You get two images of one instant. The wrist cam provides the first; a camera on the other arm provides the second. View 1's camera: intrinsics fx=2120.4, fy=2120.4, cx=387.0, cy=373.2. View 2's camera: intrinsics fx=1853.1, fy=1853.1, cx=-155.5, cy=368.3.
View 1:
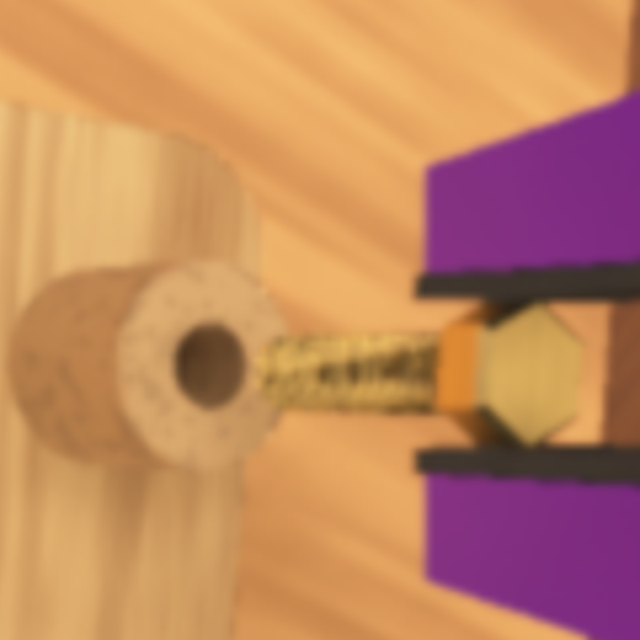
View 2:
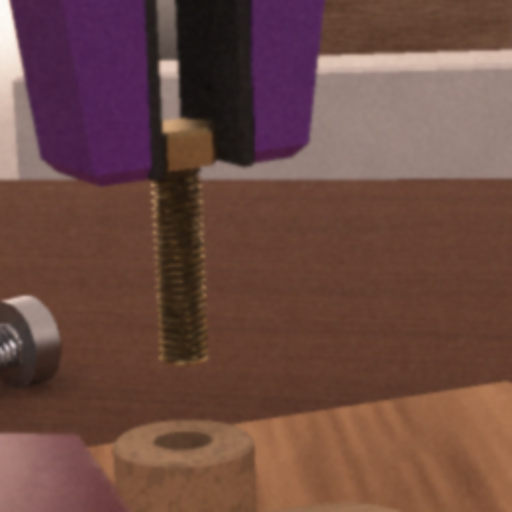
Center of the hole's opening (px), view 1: [210, 365]
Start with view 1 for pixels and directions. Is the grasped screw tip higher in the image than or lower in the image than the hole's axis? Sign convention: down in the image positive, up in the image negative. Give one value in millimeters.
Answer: 0.5
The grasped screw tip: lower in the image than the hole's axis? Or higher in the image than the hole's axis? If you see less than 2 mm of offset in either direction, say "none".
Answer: none
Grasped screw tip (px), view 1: [285, 373]
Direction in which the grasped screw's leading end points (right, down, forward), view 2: [0.09, 0.96, 0.27]
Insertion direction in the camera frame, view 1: [-0.62, 0.00, 0.78]
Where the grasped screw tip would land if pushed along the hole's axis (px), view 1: [211, 373]
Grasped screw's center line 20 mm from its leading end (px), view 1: [491, 373]
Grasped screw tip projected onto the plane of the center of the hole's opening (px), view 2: [187, 439]
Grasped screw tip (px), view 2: [184, 359]
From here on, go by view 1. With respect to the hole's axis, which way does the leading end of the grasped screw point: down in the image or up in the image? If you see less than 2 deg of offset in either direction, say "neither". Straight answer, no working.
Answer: neither
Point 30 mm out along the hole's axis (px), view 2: [170, 148]
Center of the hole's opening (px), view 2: [183, 440]
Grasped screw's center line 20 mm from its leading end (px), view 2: [175, 162]
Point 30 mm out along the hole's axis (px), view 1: [508, 364]
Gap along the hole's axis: 8.5 mm
